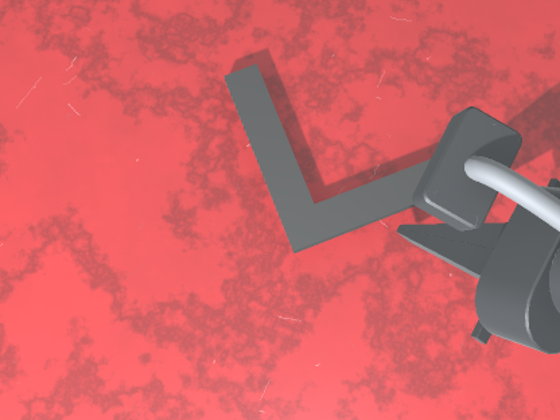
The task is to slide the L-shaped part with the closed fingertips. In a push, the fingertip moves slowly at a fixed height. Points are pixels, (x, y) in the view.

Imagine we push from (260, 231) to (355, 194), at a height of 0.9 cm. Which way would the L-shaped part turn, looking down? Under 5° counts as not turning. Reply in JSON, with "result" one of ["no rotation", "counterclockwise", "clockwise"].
{"result": "counterclockwise"}

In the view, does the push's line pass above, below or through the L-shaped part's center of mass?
Below it

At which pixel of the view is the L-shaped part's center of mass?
(323, 173)

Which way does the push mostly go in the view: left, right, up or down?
right
